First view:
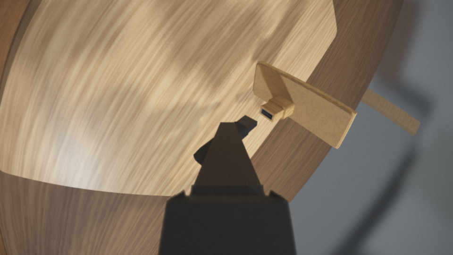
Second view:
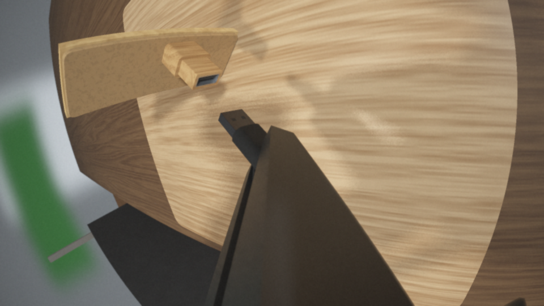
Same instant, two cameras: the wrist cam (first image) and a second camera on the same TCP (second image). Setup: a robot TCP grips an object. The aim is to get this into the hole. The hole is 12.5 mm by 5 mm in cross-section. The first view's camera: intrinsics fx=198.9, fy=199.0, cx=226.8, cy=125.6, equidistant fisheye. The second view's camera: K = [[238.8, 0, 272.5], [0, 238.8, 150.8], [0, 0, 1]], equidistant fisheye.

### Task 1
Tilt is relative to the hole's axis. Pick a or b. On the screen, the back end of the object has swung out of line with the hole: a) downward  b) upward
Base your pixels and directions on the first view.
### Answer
a
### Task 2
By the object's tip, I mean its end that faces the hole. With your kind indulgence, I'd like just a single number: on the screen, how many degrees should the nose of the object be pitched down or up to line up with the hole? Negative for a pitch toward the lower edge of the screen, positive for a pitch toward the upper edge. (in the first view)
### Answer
-10°
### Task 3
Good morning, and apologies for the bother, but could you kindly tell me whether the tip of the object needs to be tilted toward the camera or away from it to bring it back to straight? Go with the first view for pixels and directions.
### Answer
Toward
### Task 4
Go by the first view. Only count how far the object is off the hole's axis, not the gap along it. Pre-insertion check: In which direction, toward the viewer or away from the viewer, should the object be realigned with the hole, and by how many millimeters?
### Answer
Away from the viewer, 4 mm
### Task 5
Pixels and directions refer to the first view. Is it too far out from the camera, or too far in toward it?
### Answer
Too far in toward the camera, 4 mm.
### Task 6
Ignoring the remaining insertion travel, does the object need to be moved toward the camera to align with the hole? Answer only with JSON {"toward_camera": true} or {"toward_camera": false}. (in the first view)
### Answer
{"toward_camera": false}
